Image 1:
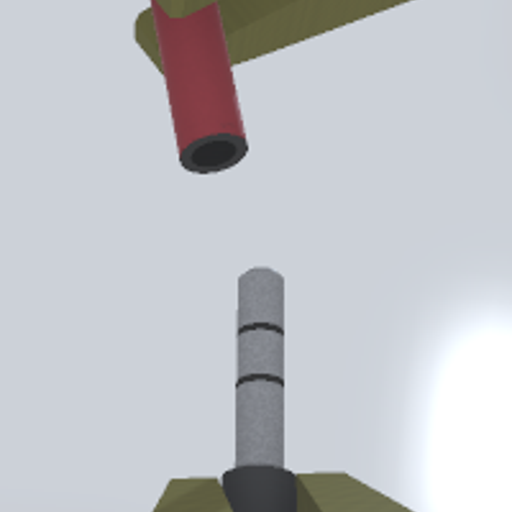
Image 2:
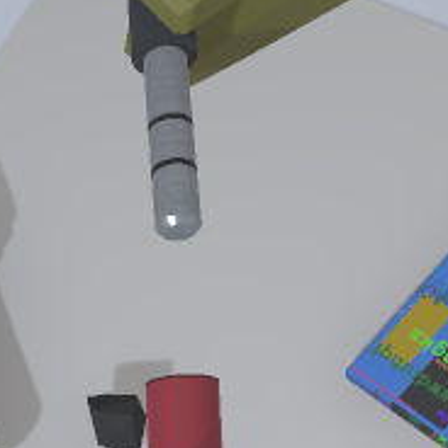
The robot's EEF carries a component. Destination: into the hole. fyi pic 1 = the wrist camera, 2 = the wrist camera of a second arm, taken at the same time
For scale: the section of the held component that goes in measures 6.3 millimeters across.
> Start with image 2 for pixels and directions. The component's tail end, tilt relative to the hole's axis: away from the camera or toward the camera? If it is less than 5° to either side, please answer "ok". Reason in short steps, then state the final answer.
Tip at (178, 232)
30 mm back along its center line: (164, 55)
If it were straight, that would be at (169, 31)
The difference has a component of 20.2 px away from the camera
At about 3.63 px/mm, that's 20.2 / 3.63 = 5.6 mm
Its tail end leans asin(5.6 / 30) = 11° that way, so its tip points toward the camera
Answer: Away
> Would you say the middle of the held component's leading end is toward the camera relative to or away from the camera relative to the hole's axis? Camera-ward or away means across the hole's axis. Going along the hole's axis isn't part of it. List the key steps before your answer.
Image 2: tip at (178, 232), hole at (181, 383)
Image 1: tip at (260, 274), hole at (213, 153)
Let g be the gap along the axis, d the offset away from image 2's camera, and s the offset to the right in image 2
s ≈ 0.5 mm
In image 2 it looks 20.7 mm out along the axis: 0.97 g - 0.23 d = 20.7
In image 1 it looks 3.2 mm across the axis (right is positive): -0.93 d + 0.36 s = 3.2
Solving: g = 20.6 mm, d = -3.2 mm
Answer: Toward
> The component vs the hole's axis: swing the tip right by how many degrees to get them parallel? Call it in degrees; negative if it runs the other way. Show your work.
Tip at (178, 232)
30 mm back along its center line: (164, 55)
If it were straight, that would be at (169, 31)
The difference has a component of 5.9 px left
At about 7.08 px/mm, that's 5.9 / 7.08 = 0.8 mm
Its tail end leans asin(0.8 / 30) = 2° that way, so its tip points right
Answer: -2
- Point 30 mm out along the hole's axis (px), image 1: (250, 338)
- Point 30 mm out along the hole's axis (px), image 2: (172, 177)
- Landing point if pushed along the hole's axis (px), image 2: (185, 377)
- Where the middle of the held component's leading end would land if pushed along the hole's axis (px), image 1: (235, 151)
